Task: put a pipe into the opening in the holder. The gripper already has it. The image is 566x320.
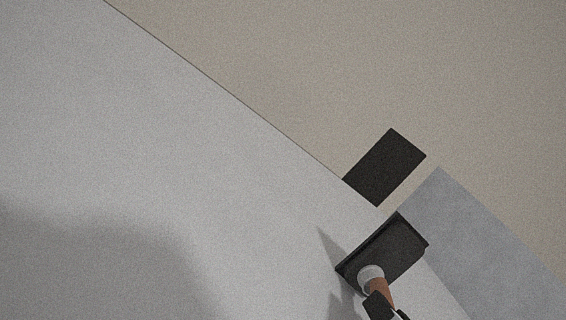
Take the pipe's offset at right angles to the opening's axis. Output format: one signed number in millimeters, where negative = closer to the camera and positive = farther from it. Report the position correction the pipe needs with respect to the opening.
1.8
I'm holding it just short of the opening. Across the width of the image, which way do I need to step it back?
To the left.
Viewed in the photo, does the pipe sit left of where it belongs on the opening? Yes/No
No
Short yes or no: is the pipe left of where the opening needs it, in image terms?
No
